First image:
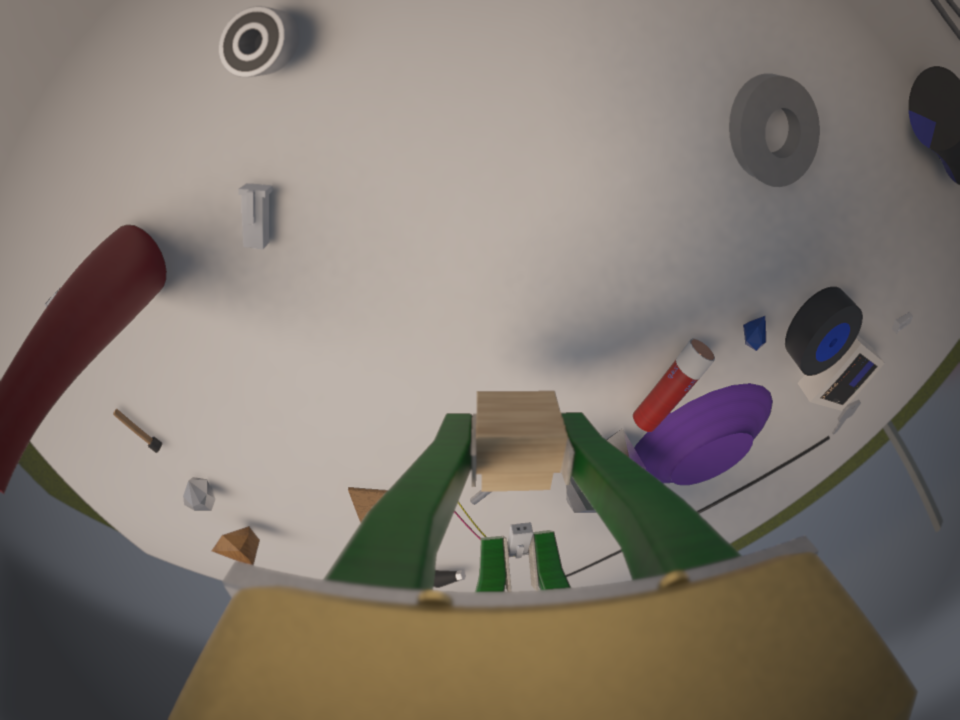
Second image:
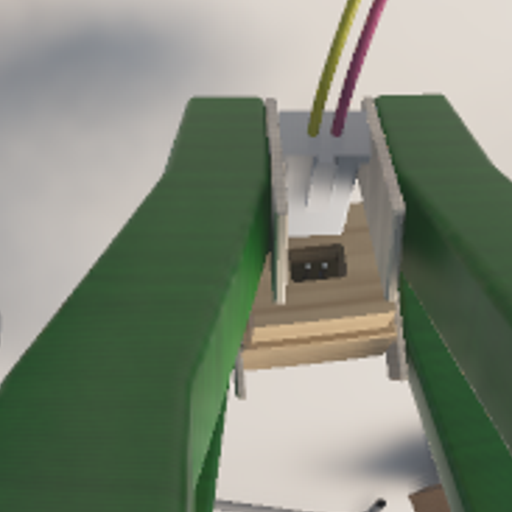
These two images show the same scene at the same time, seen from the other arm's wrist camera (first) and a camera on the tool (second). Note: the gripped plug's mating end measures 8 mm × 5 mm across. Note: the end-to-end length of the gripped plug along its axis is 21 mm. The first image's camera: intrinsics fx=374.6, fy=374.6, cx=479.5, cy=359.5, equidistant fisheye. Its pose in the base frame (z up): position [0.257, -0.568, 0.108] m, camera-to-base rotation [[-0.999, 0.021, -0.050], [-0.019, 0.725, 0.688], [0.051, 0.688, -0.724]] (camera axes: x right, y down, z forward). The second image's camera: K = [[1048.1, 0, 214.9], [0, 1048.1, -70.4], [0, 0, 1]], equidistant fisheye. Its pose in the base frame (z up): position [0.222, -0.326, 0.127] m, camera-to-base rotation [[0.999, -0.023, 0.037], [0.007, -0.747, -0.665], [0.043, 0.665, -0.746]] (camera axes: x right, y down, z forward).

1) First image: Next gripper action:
Tilt the gripped plug's rear end 5 degrees toward the camera, pivoting on its leading end. Twist it 6 degrees counterclockwise, as seen from its rear end. Shift the gripped plug 5 mm left and 3 mm away from the camera. Then slide it straight in.
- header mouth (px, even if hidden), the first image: [514, 469]
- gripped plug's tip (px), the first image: [521, 528]
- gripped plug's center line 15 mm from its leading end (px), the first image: [518, 544]
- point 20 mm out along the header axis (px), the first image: [510, 506]
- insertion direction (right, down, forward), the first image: [0.00, -0.85, -0.52]
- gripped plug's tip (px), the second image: [308, 218]
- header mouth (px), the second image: [317, 262]
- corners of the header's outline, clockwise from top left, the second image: [287, 248], [343, 242], [348, 276], [291, 283]
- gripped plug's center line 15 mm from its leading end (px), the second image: [319, 158]
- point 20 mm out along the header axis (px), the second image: [332, 216]
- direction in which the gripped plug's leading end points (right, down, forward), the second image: [-0.01, 0.67, 0.75]
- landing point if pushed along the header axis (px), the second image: [290, 288]
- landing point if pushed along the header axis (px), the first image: [529, 477]

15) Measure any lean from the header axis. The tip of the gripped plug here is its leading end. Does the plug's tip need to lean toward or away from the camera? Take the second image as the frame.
It needs to lean away from the camera.

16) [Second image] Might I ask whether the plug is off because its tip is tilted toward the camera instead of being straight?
Yes
